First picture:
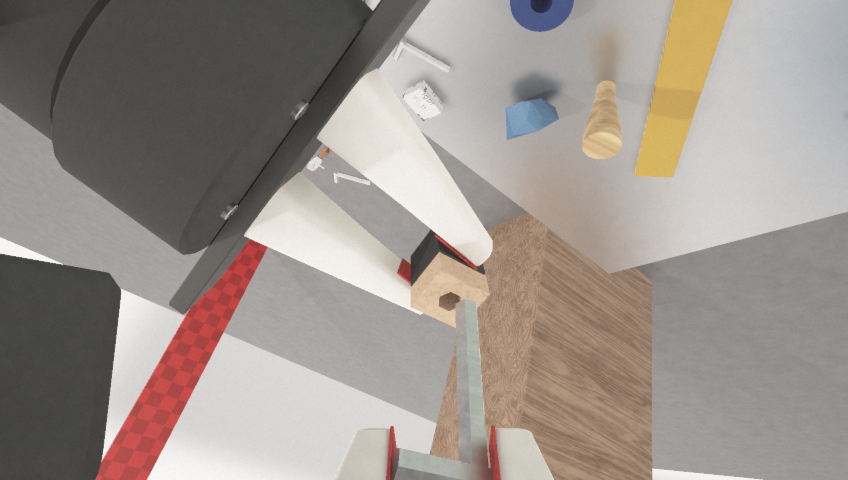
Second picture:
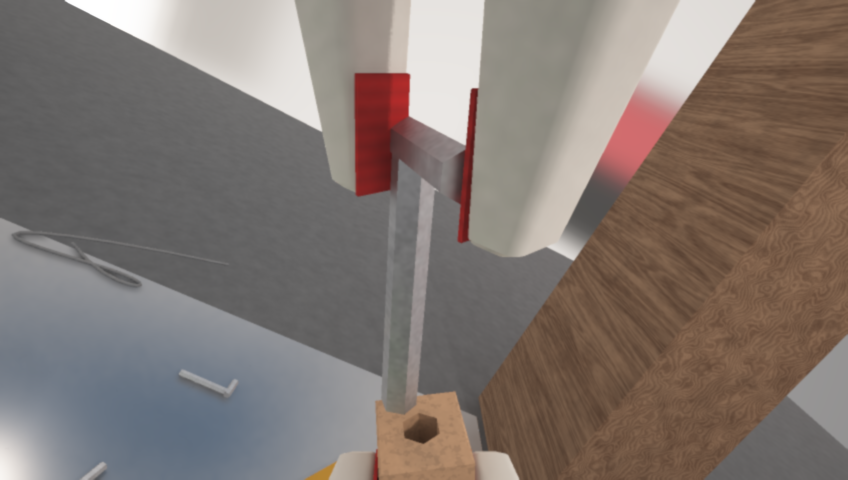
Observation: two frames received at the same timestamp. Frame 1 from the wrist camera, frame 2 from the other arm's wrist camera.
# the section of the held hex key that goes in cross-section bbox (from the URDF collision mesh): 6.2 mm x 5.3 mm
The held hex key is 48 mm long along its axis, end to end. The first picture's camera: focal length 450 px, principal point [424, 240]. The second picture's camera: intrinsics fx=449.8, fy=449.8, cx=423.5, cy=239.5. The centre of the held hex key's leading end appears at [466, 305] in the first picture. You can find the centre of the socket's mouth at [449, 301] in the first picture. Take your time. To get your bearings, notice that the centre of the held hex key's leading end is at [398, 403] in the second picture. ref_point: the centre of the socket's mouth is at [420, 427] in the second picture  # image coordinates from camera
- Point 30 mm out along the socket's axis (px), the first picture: [459, 393]
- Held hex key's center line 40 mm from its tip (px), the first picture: [473, 456]
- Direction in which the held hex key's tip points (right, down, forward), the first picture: [0.04, -0.61, 0.79]
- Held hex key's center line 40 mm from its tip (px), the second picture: [413, 178]
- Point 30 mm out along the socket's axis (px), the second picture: [415, 272]
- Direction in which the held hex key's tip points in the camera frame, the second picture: [-0.07, 0.91, 0.40]
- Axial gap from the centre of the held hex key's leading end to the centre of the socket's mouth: 3.6 mm
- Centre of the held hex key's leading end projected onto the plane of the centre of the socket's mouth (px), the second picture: [399, 419]
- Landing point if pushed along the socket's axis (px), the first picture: [464, 297]

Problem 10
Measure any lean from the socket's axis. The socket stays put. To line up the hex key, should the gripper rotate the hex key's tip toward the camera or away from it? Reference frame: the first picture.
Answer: Rotate the tip 4° away from the camera.

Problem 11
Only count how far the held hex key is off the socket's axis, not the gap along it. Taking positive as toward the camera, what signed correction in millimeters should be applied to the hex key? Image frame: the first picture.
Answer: -1.0 mm

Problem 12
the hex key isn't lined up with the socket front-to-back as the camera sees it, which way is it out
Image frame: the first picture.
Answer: forward, toward the camera

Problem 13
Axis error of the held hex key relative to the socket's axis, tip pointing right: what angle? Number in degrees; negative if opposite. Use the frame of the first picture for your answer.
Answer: 4

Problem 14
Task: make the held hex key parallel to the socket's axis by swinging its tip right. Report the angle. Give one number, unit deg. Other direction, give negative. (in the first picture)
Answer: -4

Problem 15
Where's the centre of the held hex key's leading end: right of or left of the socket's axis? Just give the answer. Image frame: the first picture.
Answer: Right

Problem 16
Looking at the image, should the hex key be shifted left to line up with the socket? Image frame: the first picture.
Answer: Yes

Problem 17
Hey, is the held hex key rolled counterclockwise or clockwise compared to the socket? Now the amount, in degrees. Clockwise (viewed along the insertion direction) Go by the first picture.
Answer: Counterclockwise, 13°

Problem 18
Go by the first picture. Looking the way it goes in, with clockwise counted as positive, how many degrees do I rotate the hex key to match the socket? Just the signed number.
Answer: +13

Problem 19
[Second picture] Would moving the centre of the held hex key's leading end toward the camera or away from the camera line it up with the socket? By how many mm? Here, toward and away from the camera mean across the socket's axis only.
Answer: Toward, 2.3 mm
